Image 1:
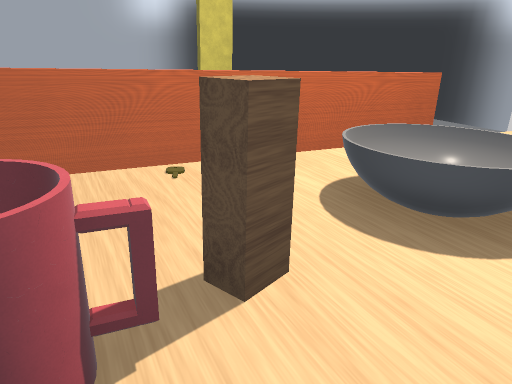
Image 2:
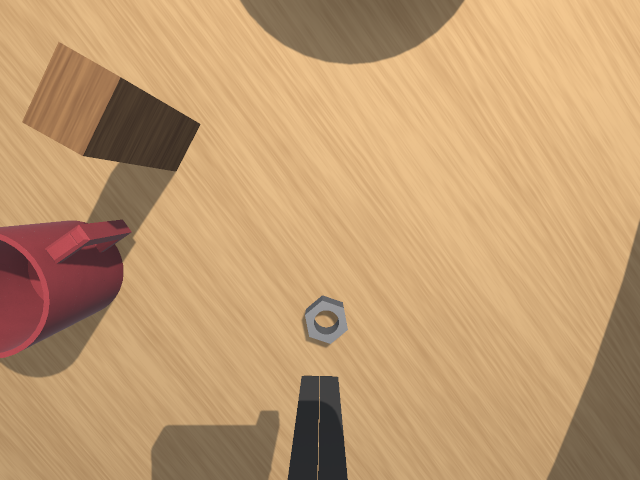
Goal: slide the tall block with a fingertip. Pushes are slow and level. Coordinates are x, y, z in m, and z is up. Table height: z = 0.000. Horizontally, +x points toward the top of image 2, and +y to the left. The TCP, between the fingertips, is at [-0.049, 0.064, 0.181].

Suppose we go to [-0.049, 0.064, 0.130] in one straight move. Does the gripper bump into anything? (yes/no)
no
